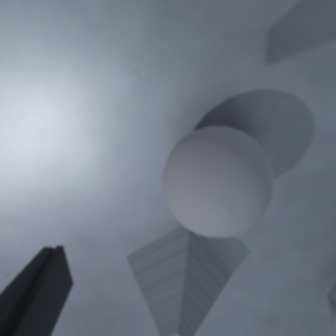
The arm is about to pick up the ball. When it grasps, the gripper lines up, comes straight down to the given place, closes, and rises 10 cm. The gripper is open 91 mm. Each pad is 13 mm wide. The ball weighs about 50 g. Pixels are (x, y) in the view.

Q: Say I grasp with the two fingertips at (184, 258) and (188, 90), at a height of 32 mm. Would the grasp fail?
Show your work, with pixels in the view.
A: Way in: clear.
The fingers overlap it by 21 mm from their tips.
Width at the pads: 49 mm
Once gripped, the pads press on it about 20° from head-on.
Weight: about 50 g
Center of mass: (217, 181), 15 mm horizontally from the middle of where it's gripped
The pads can hold that.
Answer: No.
